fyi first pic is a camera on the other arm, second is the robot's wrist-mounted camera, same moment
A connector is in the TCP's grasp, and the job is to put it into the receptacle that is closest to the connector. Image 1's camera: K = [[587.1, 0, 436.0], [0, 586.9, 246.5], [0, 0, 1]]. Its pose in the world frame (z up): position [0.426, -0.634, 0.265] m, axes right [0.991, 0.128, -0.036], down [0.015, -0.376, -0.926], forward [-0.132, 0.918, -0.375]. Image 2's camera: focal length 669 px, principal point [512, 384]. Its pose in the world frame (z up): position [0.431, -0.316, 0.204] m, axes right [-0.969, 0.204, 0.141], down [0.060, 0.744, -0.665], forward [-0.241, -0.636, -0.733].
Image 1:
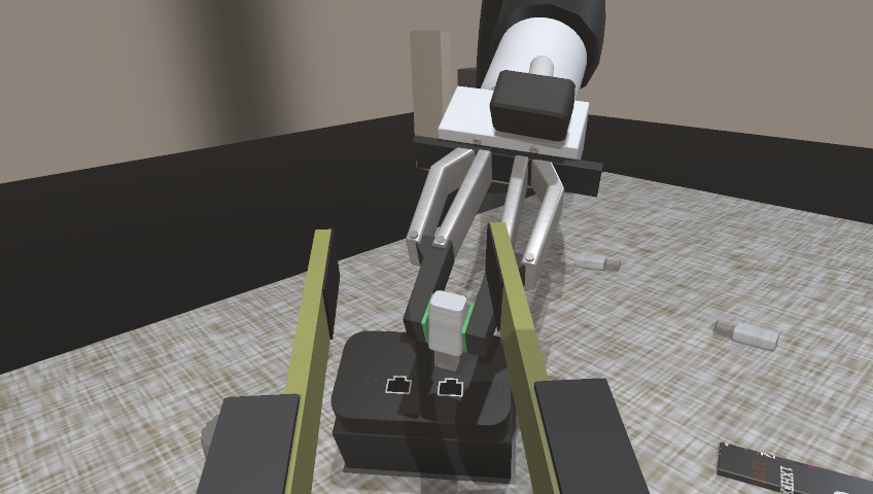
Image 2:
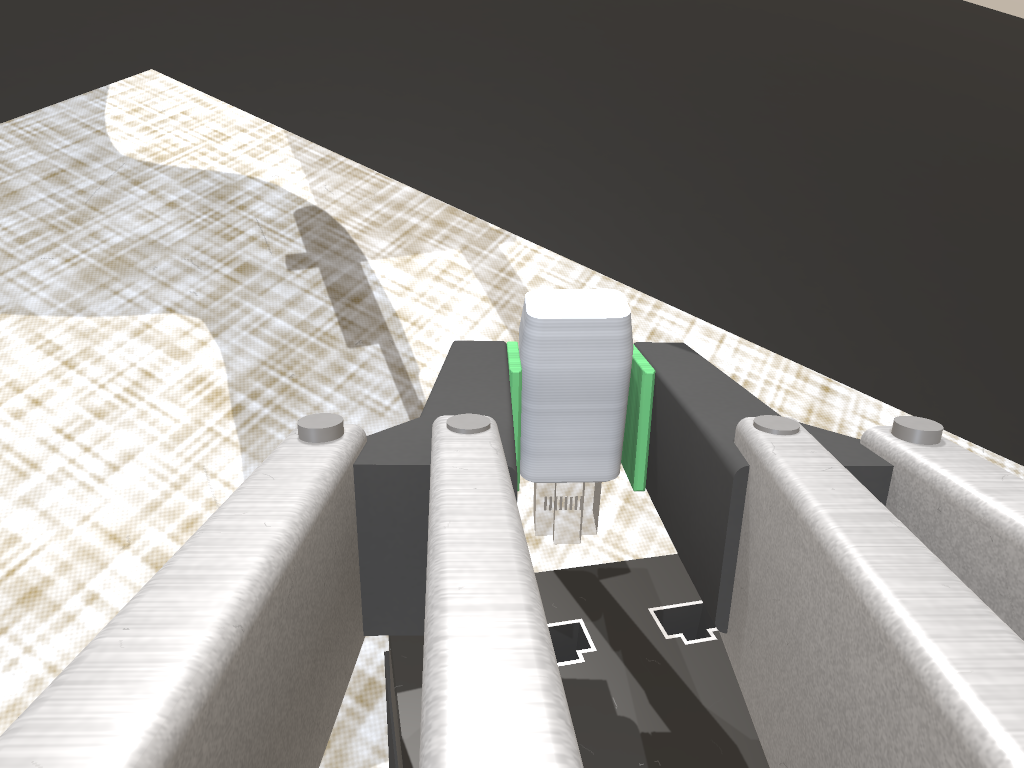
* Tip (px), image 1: [446, 364]
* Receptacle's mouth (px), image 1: [450, 388]
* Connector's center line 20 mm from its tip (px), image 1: [447, 338]
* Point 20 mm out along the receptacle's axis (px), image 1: [447, 369]
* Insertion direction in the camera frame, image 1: [0.08, 0.70, 0.71]
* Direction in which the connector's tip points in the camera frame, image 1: [-0.01, 0.77, 0.63]
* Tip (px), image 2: [564, 523]
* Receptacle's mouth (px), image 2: [557, 639]
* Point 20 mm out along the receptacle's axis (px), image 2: [565, 562]
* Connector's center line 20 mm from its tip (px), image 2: [569, 440]
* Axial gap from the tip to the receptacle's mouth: 0.028 m
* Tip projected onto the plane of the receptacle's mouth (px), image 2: [553, 632]
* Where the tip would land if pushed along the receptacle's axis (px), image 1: [450, 392]

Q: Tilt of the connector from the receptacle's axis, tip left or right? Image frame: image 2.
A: Right

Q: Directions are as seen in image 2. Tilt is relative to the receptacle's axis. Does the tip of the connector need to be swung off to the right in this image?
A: No.

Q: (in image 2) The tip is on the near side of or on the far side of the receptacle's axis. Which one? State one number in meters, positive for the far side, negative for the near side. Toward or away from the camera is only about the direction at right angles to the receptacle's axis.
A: 0.002

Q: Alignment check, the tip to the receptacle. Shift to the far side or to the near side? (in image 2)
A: Near side

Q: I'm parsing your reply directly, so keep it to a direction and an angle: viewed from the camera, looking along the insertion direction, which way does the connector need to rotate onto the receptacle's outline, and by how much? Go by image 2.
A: counterclockwise 13°

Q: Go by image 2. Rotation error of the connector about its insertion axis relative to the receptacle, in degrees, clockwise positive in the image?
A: +13

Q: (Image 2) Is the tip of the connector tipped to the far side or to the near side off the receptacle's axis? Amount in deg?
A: 8 degrees to the far side

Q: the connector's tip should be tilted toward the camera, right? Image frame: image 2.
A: yes

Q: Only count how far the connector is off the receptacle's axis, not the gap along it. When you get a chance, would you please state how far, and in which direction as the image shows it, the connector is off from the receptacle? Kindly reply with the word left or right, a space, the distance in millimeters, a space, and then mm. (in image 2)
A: left 1 mm

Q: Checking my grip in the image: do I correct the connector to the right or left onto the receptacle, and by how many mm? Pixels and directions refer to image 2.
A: Right, 1 mm
